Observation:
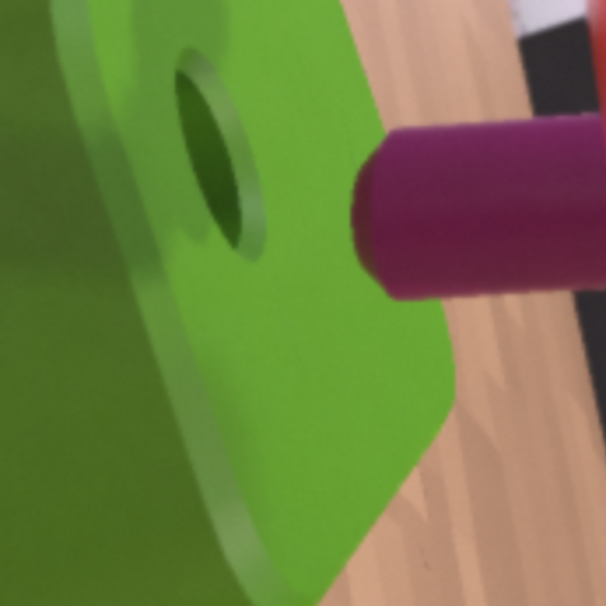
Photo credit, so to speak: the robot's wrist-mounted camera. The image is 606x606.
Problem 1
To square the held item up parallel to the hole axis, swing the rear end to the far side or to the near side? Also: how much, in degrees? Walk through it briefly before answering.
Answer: If it were straight, the held item would be seen about 78° from end-on
It's seen about 71° from end-on
Its rear end leans 78 - 71 = 7° to the near side, so its leading end points to the far side
Answer: far side, 7°
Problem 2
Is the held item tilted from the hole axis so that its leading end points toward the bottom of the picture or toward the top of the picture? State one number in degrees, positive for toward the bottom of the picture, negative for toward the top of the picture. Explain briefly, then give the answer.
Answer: Leading end at (370,216)
10 mm back along its center line: (558,203)
If it were straight, that would be at (554,151)
The difference has a component of 49.4 px toward the bottom of the picture
At about 18.94 px/mm, that's 49.4 / 18.94 = 2.6 mm
Its rear end leans asin(2.6 / 10) = 15° that way, so its leading end points toward the top of the picture
Answer: -15
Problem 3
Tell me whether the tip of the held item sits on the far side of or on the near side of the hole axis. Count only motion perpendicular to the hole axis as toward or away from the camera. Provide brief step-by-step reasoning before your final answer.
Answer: Leading end at (370,216), hole at (221,153)
Gap along the axis ≈ 9.4 mm
Pushed straight in, it lands at (193,277)
Its miss has a component of 64.1 px to the near side
Scale that way ≈ 5.24 px/mm
Offset = 64.1 / 5.24 = 12.2 mm
Answer: near side
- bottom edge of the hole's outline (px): (250,244)
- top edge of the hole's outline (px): (193,64)
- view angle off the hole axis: 75°
